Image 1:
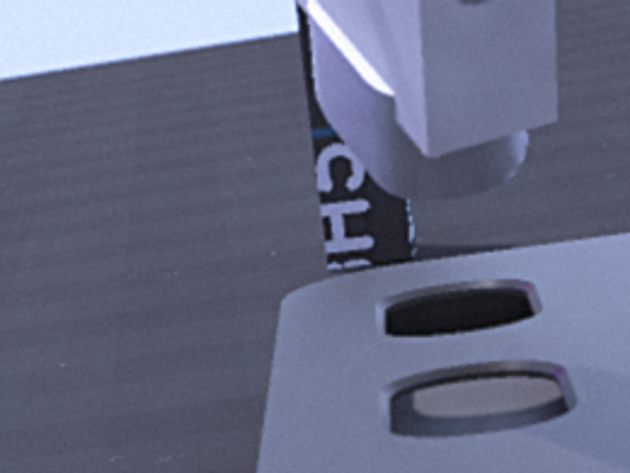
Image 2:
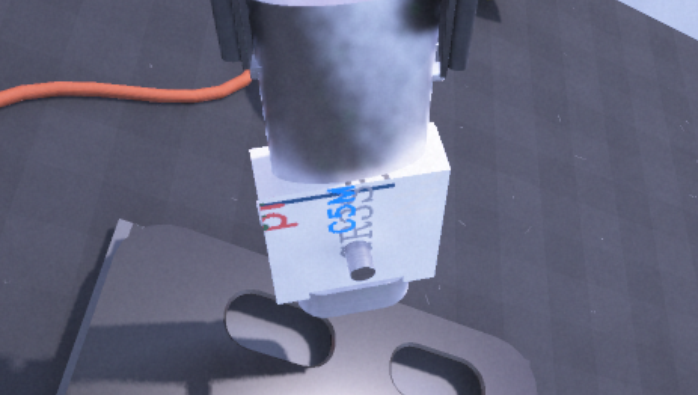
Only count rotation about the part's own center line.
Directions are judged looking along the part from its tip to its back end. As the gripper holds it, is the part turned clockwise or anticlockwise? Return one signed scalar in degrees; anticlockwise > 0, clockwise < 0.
-14
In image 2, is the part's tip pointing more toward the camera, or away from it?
Away
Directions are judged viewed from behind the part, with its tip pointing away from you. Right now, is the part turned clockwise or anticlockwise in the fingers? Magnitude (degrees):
Anticlockwise, 14°
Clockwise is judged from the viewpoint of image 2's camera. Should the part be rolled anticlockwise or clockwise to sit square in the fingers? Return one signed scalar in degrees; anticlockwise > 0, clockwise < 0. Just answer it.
-14
